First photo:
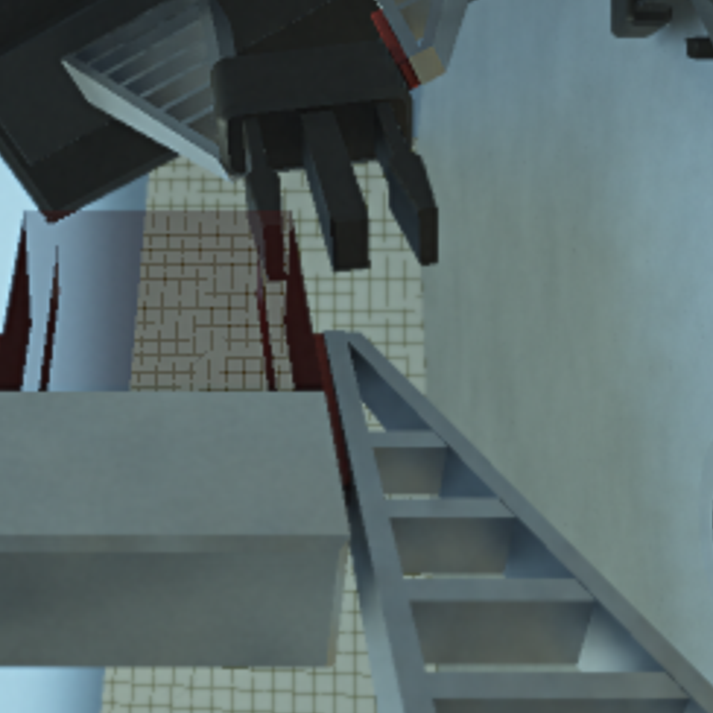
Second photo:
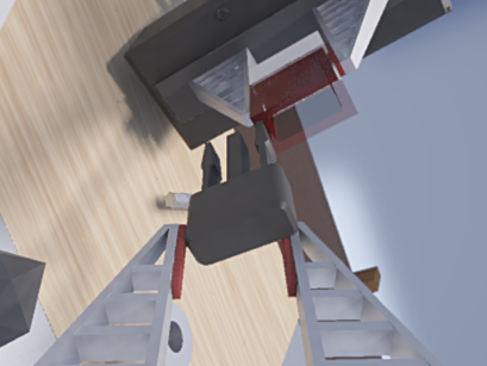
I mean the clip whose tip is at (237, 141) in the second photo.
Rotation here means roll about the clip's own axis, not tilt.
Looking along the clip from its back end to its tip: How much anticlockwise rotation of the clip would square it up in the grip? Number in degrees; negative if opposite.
-24
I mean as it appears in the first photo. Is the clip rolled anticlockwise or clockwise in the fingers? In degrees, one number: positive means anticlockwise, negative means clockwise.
-24
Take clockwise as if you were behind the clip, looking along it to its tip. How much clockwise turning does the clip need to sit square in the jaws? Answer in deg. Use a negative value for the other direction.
24
